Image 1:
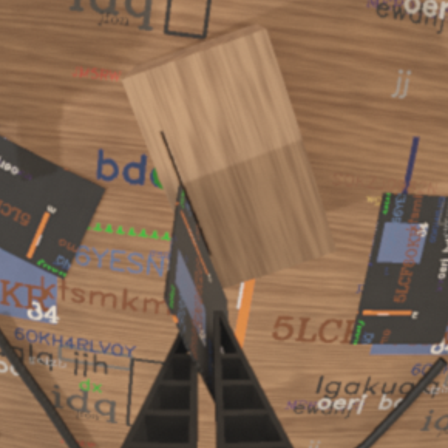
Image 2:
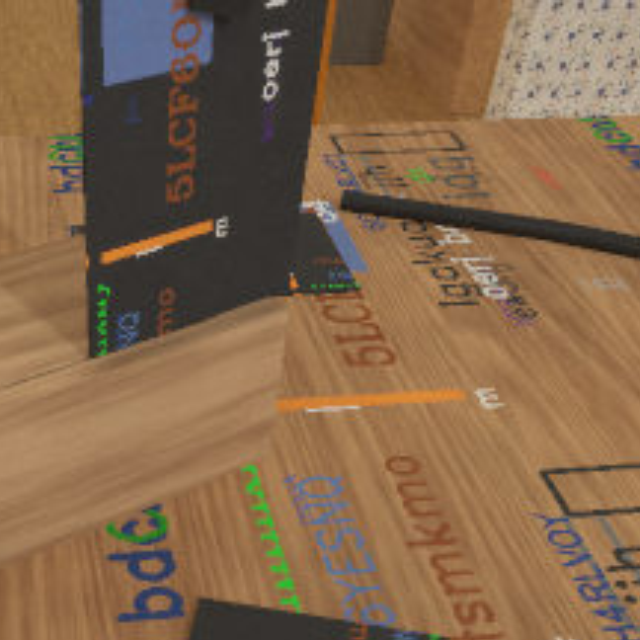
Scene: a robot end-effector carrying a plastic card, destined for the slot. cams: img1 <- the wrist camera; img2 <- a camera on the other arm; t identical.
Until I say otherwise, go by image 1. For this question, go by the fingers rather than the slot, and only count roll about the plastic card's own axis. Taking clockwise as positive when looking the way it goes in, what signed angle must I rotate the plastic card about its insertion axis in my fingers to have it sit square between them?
19.9°
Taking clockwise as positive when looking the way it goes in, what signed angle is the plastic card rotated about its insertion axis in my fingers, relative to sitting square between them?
-19.9°
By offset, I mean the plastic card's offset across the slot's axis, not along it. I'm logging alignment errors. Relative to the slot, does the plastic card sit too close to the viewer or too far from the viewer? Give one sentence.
It sits too far from the viewer.
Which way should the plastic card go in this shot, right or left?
It should go left.
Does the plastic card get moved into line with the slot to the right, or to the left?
left
